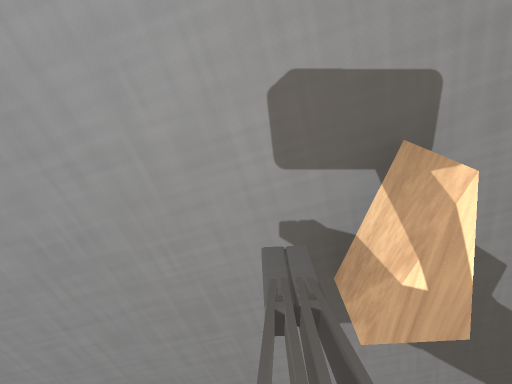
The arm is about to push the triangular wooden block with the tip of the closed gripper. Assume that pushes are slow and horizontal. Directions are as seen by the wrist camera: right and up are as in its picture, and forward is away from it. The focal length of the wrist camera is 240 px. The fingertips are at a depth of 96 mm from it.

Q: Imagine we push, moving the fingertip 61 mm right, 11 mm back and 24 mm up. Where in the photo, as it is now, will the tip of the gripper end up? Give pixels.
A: [458, 195]

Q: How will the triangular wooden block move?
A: It slides, and turns clockwise by about 20° (seen from above).

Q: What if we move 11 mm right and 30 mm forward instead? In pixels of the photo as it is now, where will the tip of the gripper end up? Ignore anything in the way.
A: [297, 240]

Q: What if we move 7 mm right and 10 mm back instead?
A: [307, 262]

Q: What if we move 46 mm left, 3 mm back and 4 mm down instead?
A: [167, 267]

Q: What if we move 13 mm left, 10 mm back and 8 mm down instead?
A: [251, 284]
